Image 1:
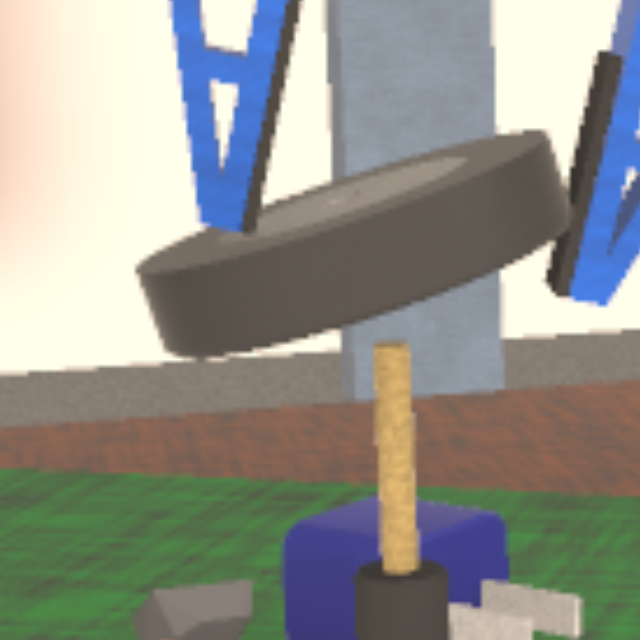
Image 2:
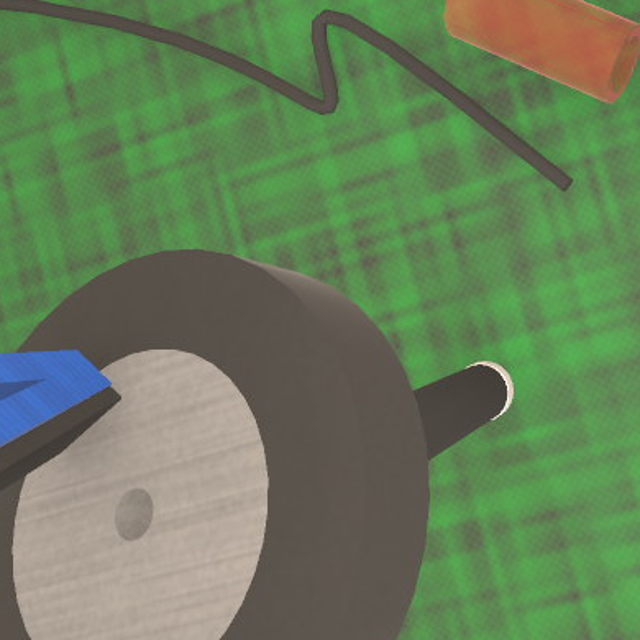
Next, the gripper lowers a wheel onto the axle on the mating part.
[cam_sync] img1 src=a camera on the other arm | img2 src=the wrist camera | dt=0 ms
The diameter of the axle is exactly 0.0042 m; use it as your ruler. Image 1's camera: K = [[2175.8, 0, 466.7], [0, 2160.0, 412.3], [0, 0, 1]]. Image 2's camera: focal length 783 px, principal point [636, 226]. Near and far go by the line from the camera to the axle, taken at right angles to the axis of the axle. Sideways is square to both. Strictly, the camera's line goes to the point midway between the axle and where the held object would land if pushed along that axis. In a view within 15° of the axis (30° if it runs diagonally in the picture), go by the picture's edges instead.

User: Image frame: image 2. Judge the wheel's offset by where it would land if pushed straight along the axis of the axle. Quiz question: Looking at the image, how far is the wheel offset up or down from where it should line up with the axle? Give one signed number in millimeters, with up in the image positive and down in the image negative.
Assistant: +2.2 mm
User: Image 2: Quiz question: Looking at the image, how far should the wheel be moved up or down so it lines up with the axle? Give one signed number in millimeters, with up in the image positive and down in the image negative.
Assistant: -2.2 mm
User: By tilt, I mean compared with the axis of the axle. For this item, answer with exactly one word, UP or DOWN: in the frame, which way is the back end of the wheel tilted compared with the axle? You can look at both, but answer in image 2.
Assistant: UP
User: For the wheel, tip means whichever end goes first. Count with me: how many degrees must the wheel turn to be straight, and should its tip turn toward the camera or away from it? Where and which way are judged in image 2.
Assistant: 3 degrees, away from the camera.
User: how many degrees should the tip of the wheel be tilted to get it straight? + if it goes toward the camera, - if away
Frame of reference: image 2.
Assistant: -3°
